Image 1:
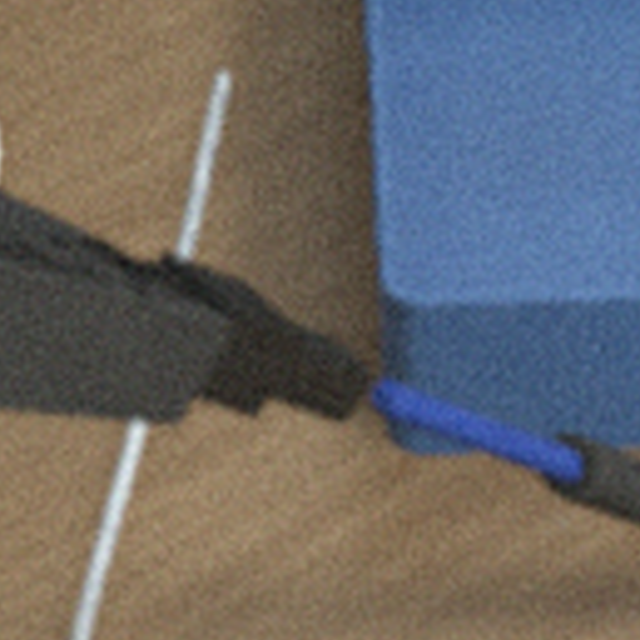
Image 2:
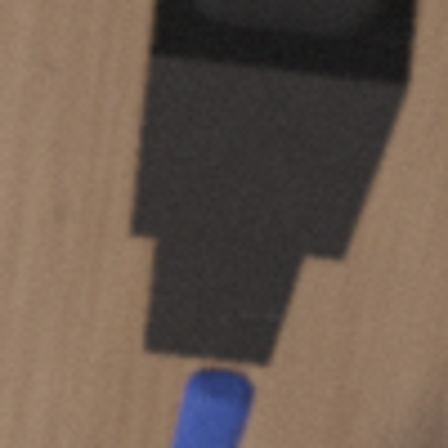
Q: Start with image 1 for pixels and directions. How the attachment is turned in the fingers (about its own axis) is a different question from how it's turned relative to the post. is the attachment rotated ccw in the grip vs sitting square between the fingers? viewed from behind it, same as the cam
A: no

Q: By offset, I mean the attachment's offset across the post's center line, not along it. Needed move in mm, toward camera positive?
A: -2.9 mm

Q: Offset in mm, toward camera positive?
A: 2.9 mm

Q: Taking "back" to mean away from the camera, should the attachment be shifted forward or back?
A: back
